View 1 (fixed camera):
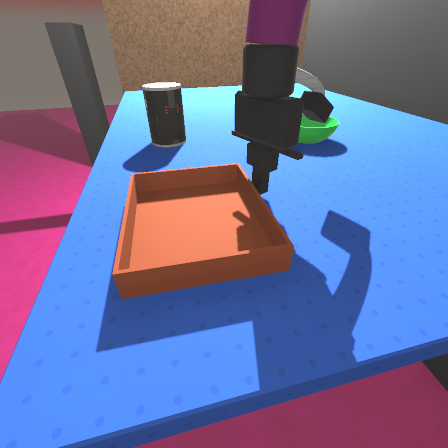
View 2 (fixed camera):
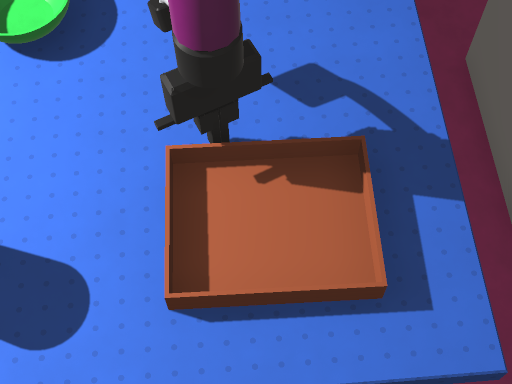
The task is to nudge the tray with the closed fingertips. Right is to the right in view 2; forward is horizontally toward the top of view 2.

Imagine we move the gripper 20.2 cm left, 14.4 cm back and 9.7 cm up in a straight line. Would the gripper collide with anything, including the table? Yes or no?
Yes
